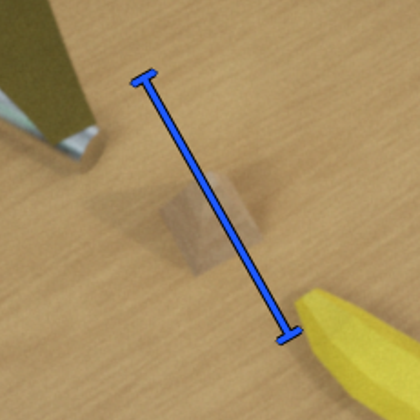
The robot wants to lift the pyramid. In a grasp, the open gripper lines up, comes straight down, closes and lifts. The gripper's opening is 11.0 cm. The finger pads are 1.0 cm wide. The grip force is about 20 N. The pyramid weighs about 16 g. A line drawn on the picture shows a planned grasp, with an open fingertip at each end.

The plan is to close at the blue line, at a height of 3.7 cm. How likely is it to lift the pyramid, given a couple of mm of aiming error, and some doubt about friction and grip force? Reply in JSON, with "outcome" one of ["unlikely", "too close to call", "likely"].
{"outcome": "likely"}
